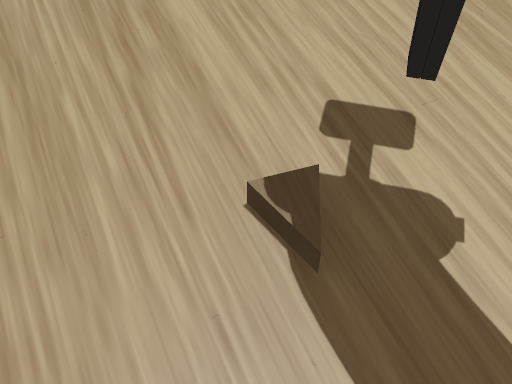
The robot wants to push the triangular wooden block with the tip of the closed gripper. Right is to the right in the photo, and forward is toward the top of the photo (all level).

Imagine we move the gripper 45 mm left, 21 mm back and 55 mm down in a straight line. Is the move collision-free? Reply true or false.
true
